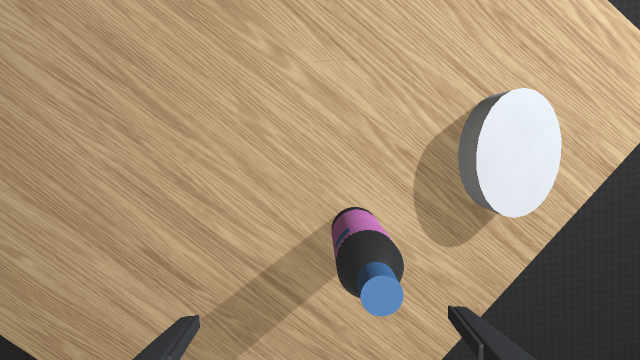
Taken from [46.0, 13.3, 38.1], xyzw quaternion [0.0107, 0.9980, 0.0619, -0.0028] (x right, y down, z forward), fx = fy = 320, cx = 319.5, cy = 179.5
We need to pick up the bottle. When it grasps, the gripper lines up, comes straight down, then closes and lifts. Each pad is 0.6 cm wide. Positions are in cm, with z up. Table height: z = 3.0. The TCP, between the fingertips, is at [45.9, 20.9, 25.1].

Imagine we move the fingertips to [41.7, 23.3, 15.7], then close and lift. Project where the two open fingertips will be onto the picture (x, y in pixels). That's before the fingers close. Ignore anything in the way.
[306, 278] and [452, 273]

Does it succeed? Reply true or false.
true

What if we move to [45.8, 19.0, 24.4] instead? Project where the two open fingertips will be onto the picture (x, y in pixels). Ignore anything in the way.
[204, 270] and [443, 262]

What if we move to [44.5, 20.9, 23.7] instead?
[241, 303] and [465, 295]

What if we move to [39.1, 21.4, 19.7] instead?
[346, 275] and [523, 268]

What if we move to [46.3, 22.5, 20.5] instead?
[223, 302] and [407, 295]

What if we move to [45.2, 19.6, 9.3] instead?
[270, 210] and [386, 206]

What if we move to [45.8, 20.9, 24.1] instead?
[211, 308] and [442, 300]

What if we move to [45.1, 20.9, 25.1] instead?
[218, 320] and [466, 311]
